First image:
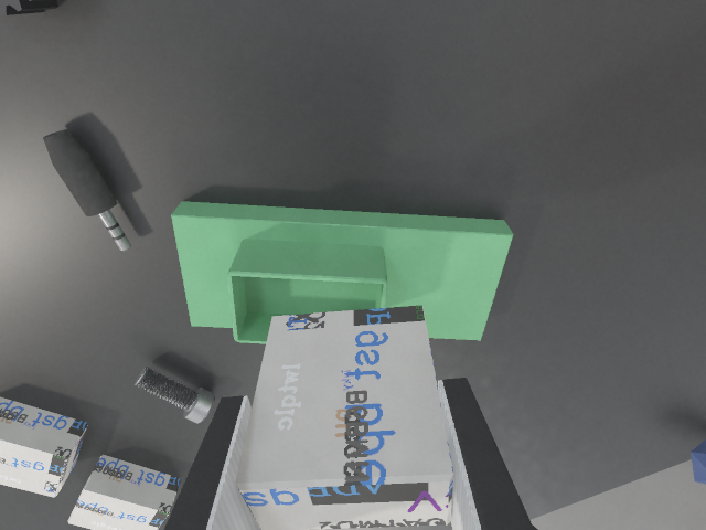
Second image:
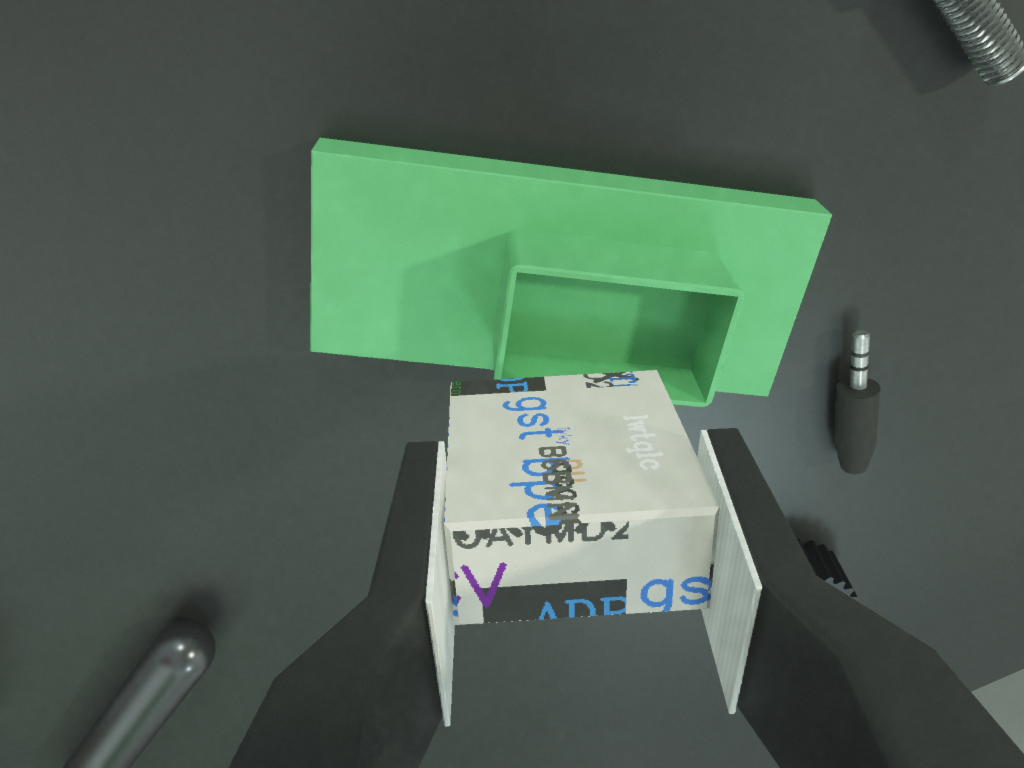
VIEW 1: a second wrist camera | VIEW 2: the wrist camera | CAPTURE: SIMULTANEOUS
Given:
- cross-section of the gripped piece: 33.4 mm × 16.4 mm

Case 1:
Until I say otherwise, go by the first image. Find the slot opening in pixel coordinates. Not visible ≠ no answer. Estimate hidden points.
(307, 313)
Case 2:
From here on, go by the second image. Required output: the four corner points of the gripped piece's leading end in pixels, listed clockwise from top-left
(455, 383), (651, 372), (647, 449), (462, 461)
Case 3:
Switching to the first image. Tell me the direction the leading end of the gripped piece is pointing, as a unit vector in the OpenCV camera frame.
[0.01, -0.60, 0.80]
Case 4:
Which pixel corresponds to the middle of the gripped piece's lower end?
(350, 334)
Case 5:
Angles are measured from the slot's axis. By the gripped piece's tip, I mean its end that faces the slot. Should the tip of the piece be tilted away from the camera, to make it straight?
Yes
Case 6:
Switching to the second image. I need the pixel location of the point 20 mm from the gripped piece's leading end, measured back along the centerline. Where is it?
(567, 486)
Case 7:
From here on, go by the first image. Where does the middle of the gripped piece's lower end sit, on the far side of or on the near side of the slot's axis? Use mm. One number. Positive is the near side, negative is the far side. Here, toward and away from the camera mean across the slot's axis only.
8
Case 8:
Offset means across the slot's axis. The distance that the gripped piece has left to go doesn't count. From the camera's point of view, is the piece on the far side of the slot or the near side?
The near side
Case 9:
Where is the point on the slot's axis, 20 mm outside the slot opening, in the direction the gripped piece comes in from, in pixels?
(299, 368)
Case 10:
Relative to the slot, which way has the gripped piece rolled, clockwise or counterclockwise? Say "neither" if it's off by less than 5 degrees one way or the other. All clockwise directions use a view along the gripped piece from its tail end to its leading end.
Counterclockwise
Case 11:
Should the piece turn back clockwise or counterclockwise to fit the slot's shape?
clockwise
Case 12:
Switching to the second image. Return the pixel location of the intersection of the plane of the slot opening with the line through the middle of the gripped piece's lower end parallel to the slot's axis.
(547, 370)
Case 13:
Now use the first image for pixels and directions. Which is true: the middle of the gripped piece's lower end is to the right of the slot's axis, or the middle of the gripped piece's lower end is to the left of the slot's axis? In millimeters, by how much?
11 mm right
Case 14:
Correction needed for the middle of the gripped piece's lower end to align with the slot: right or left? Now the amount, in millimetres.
11 mm left
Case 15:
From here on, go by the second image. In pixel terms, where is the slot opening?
(616, 341)
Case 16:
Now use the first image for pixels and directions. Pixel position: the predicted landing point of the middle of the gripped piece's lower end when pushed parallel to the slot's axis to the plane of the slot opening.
(350, 293)
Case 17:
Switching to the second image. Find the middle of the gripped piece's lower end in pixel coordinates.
(554, 417)
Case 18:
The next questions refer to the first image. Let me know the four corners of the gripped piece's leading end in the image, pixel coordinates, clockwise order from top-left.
(276, 316), (418, 305), (419, 351), (289, 359)
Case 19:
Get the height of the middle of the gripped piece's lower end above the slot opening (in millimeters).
16
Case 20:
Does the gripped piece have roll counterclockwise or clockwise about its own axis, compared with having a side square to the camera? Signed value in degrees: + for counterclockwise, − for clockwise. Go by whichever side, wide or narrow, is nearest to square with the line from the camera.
7
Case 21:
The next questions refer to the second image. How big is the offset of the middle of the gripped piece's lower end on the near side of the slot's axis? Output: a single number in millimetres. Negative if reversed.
-3
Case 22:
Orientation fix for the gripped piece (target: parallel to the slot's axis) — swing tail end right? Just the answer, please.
No
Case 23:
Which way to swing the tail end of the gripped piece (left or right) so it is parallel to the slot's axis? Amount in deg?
2 degrees left
